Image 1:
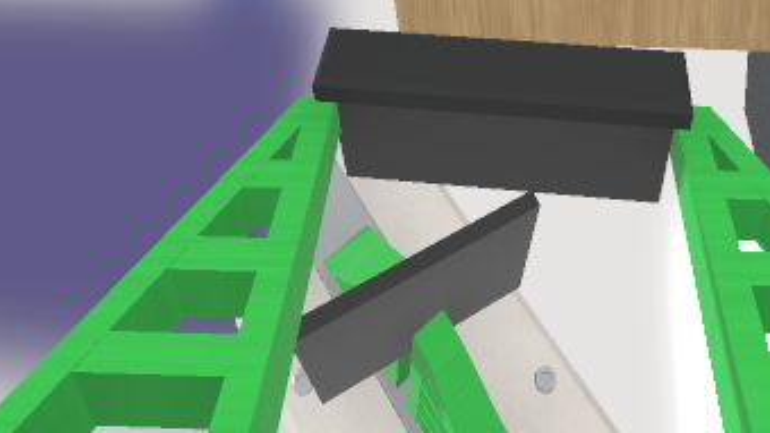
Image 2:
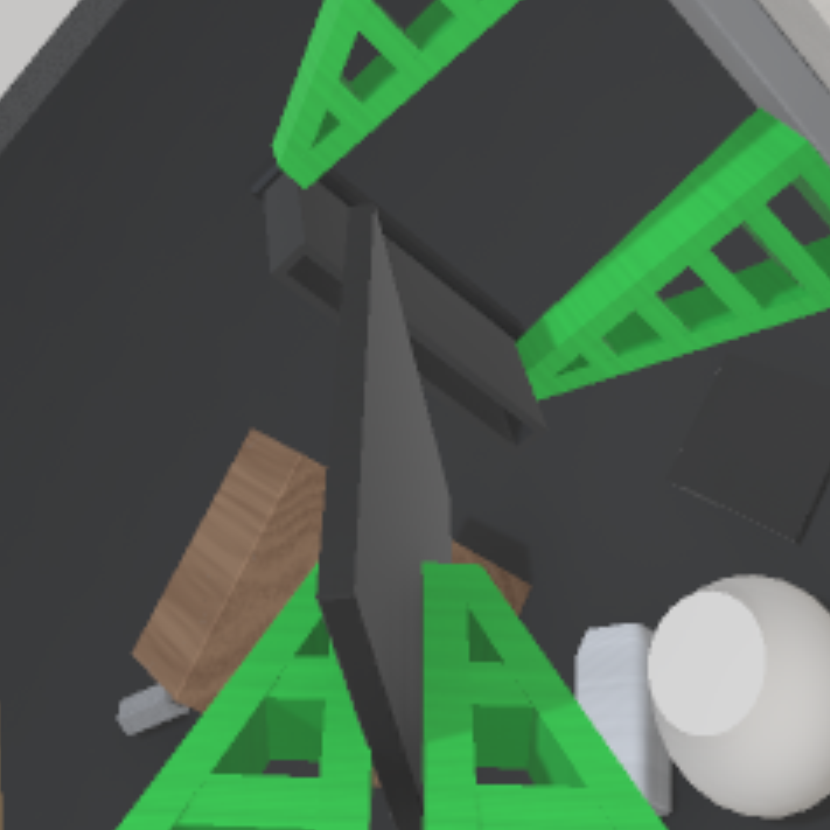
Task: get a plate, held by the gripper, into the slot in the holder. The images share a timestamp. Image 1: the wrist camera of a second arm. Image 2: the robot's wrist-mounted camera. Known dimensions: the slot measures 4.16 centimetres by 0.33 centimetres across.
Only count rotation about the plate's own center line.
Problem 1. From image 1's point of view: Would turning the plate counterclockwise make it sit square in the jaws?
Yes
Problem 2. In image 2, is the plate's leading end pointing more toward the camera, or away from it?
Away
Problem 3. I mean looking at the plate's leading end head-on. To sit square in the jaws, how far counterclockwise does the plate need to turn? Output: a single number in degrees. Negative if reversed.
+12.1
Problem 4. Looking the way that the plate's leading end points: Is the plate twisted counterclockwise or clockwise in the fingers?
Counterclockwise
